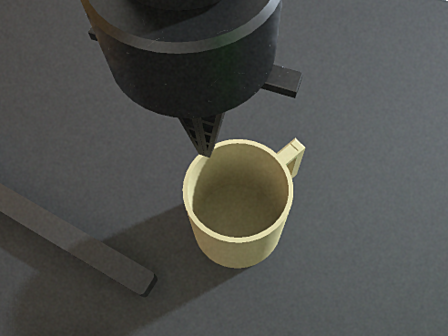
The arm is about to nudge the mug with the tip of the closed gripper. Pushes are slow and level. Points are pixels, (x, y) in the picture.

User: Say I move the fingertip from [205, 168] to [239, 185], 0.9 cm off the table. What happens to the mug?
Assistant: It slides, and turns clockwise by about 25° (seen from above).
